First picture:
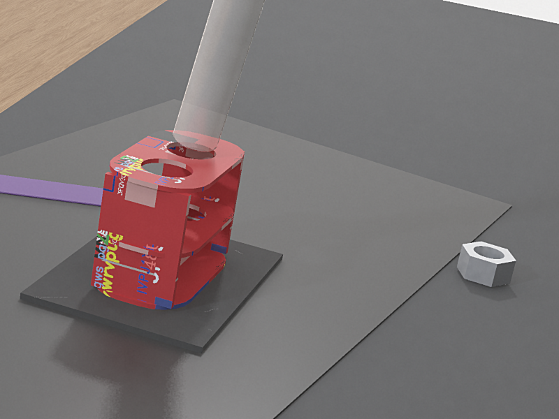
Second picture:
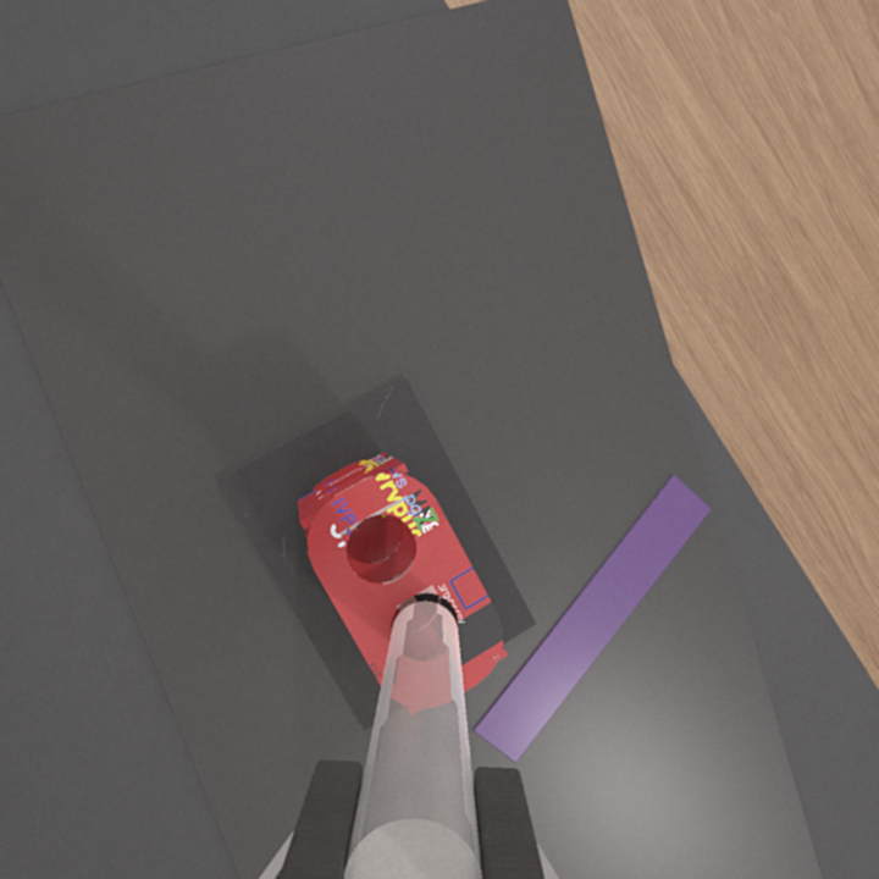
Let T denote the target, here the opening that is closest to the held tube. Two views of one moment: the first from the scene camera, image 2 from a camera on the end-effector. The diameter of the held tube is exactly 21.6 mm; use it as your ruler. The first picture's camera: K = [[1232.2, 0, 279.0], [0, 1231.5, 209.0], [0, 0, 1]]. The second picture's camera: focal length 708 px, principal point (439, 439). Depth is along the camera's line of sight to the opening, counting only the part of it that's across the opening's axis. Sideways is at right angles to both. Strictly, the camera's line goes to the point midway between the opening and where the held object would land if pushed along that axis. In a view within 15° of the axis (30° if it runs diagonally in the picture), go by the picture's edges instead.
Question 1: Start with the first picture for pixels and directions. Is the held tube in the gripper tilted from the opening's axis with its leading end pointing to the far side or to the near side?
far side
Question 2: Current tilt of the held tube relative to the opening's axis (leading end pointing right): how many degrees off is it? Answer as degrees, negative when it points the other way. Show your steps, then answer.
Leading end at (194, 140)
50 mm back along its center line: (225, 45)
If it were straight, that would be at (211, 36)
The difference has a component of 15.0 px right
At about 2.24 px/mm, that's 15.0 / 2.24 = 6.7 mm
Its tail end leans asin(6.7 / 50) = 8° that way, so its leading end points left
Answer: -8
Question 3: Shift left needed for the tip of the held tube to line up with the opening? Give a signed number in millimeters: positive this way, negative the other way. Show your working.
Leading end at (194, 140), opening at (191, 150)
Gap along the axis ≈ 5.1 mm
Pushed straight in, it lands at (193, 151)
Its miss has a component of 1.9 px right
Scale that way ≈ 2.15 px/mm
Offset = 1.9 / 2.15 = 0.9 mm
Answer: 0.9
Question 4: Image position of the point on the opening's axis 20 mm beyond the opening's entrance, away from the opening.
(197, 109)
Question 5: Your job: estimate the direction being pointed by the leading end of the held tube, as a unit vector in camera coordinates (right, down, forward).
[-0.30, 0.83, 0.47]
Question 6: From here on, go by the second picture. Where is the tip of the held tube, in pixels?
(425, 632)
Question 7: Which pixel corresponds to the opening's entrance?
(425, 627)
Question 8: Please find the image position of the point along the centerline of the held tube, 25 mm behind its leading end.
(423, 659)
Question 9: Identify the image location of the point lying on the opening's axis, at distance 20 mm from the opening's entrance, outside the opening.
(437, 647)
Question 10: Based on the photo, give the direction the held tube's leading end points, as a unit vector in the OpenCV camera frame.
[-0.01, -0.04, 1.00]
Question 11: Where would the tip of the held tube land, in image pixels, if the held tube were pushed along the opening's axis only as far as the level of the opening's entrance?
(422, 628)
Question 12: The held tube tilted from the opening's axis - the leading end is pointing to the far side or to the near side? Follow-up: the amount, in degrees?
6° to the far side
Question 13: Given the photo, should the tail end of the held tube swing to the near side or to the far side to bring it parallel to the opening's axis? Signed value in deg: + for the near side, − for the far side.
-6
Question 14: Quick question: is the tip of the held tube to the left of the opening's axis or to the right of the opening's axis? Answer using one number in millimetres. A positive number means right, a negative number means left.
-1.0
